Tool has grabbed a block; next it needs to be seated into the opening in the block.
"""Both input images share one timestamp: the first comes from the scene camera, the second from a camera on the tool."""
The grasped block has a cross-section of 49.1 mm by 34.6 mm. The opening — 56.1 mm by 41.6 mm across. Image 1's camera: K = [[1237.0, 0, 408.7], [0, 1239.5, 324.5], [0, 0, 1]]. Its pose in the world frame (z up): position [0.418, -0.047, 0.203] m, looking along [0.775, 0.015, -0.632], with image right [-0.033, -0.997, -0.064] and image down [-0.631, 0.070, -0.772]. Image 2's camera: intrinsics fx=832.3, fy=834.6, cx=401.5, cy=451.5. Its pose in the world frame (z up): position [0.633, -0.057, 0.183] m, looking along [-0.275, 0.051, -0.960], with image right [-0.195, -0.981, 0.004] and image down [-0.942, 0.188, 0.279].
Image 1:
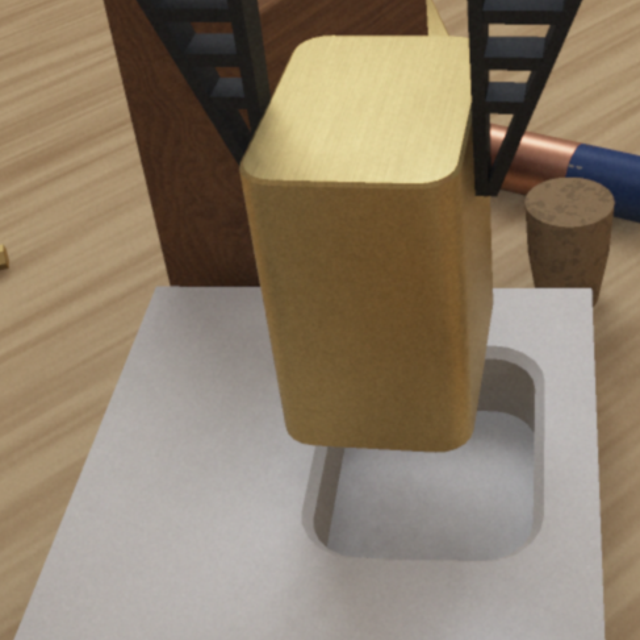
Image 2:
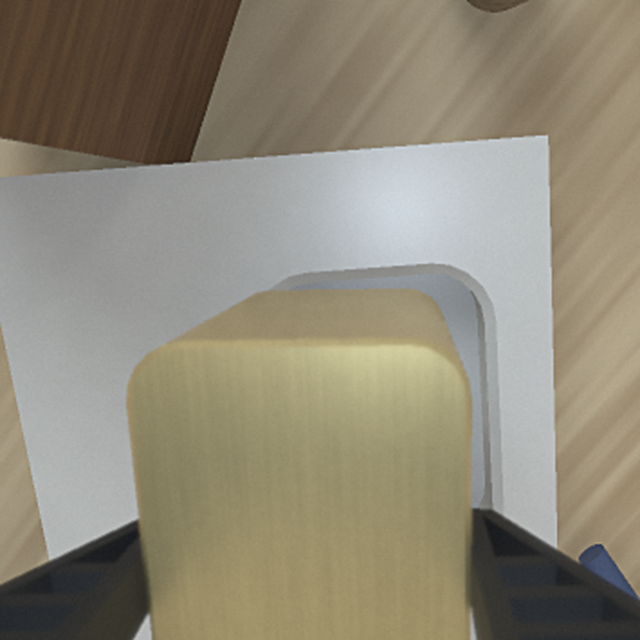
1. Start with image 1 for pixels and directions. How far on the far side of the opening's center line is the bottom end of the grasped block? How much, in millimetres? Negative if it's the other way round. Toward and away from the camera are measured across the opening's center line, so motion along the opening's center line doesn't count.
5
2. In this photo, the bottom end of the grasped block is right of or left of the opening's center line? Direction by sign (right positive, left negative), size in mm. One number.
-5
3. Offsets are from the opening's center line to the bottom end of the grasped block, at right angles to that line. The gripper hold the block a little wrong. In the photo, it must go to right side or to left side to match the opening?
Right side
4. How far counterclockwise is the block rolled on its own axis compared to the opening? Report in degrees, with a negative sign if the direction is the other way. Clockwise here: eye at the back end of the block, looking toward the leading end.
-3
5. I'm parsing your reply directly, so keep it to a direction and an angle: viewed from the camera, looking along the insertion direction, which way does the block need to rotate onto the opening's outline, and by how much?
counterclockwise 3°
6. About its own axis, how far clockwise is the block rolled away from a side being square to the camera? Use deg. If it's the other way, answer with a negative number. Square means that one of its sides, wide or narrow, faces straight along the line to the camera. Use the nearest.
13
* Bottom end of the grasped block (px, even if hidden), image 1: (395, 361)
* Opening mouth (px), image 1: (429, 442)
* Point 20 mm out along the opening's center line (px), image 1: (423, 367)
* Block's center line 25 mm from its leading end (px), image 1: (384, 256)
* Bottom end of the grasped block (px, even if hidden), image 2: (343, 435)
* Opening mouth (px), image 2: (381, 427)
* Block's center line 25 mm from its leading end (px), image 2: (331, 481)
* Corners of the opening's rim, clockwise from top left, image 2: (256, 287), (483, 270), (495, 555), (290, 569)
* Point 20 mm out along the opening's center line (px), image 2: (379, 457)
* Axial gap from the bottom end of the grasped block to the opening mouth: 18 mm
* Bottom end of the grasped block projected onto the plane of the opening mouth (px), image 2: (349, 410)
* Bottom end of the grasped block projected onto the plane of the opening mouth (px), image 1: (401, 429)
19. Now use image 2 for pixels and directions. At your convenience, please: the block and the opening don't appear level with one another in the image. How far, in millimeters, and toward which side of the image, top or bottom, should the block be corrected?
Toward the bottom, 3 mm
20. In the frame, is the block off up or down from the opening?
up
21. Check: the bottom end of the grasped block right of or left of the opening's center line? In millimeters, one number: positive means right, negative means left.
-6
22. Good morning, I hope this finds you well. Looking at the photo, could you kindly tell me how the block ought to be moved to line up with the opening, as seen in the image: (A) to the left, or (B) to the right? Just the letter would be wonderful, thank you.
B
